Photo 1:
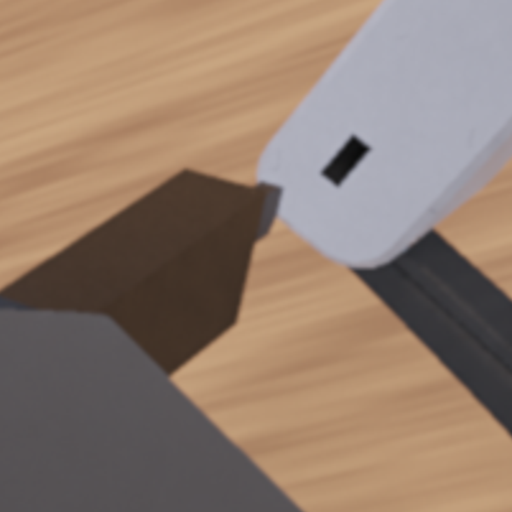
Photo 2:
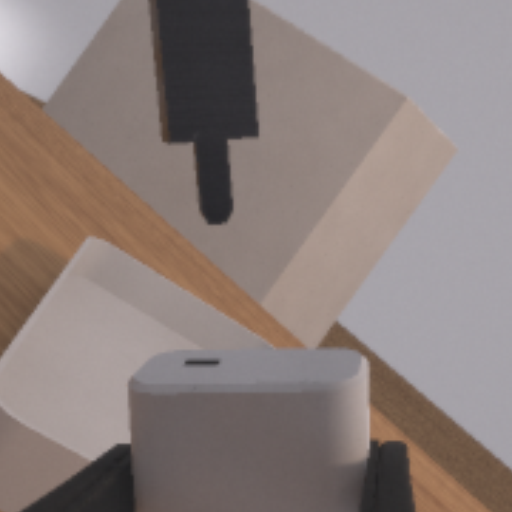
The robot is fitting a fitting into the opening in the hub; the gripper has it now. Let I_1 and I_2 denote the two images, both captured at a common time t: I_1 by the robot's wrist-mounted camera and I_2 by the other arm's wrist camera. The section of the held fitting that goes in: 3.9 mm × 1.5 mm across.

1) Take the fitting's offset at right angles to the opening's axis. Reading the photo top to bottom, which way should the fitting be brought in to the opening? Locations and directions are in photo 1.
Toward the bottom
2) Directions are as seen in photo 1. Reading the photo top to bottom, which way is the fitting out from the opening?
Toward the top
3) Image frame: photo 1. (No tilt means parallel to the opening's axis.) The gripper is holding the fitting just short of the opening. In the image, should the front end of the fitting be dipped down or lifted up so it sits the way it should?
down
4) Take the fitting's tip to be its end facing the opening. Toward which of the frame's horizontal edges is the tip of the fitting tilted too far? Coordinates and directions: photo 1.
Toward the top edge
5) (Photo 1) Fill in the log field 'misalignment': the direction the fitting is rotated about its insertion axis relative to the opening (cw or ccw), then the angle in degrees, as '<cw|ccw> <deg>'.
ccw 25
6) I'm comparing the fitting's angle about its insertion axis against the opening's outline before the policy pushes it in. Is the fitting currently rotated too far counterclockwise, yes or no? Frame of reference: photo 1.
Yes.
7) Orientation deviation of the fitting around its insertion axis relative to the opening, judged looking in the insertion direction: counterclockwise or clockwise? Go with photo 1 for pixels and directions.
counterclockwise
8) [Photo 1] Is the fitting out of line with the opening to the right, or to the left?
right
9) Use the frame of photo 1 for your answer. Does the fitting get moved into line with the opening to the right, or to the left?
left
